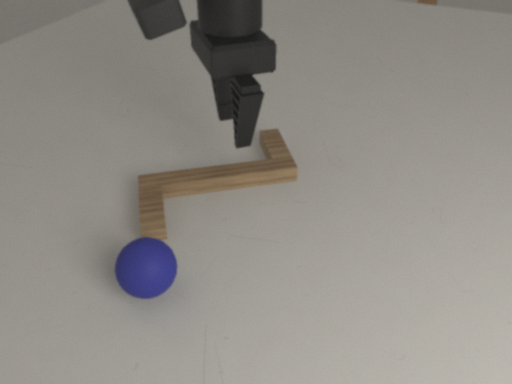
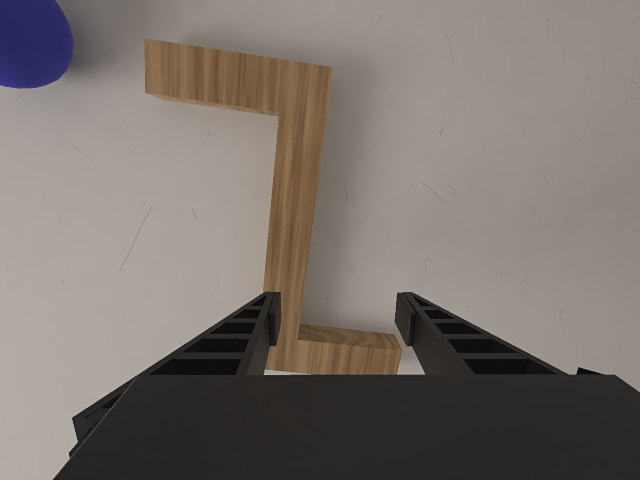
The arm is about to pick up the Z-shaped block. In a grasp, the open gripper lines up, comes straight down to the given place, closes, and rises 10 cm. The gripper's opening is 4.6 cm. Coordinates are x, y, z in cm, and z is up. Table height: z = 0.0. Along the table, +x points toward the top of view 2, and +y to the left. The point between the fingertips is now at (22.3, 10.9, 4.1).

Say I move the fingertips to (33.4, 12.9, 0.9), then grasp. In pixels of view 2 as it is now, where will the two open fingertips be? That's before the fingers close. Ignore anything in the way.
(230, 22) and (342, 25)

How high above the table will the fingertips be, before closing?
0.9 cm

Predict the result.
The fingers miss it, and close on air.

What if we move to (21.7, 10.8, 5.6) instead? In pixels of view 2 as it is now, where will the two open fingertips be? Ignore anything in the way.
(278, 341) and (406, 341)
